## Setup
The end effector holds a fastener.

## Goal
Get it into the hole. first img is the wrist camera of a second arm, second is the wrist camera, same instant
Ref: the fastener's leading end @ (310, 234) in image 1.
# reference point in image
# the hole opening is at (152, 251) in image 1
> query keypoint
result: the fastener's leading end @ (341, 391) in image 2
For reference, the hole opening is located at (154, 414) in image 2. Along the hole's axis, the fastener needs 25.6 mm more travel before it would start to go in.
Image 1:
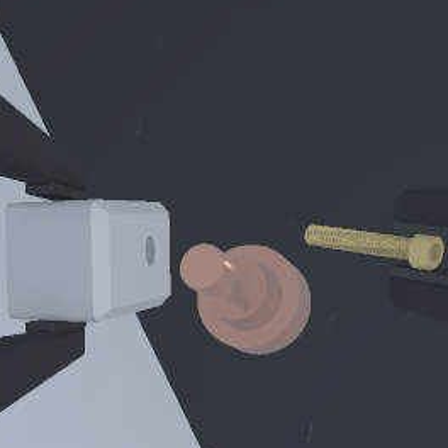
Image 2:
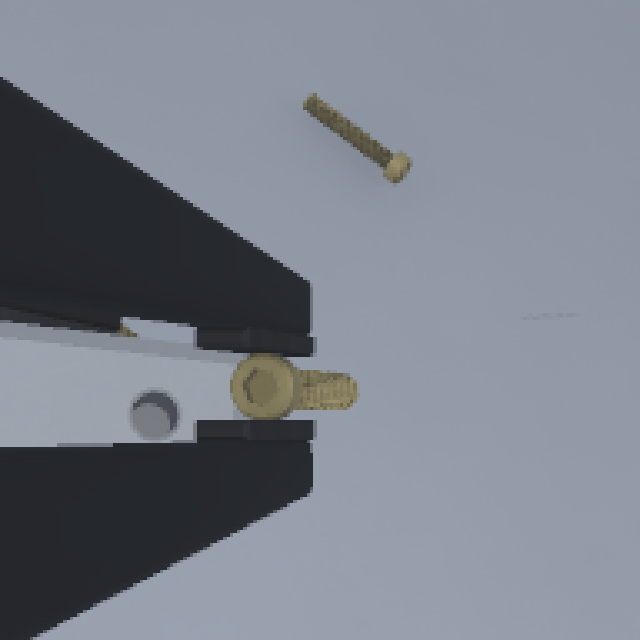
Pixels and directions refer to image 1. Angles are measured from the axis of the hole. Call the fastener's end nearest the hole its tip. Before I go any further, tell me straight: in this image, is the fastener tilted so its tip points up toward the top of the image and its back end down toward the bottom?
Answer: Yes
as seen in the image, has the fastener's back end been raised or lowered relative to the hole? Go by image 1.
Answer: it's been lowered.
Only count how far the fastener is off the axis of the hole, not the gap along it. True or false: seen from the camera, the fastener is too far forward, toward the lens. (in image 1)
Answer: False
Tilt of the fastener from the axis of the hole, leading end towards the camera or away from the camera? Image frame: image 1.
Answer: Away
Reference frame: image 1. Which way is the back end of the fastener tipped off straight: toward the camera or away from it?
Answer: The back end is tipped toward the camera.
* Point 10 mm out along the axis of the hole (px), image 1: (203, 250)
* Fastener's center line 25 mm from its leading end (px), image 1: (432, 252)
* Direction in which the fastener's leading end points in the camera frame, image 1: [-0.61, -0.16, 0.78]
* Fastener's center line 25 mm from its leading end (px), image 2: (262, 387)
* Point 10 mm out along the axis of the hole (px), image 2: (159, 407)
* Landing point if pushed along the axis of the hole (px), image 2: (306, 413)
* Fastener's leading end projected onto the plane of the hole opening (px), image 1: (184, 236)
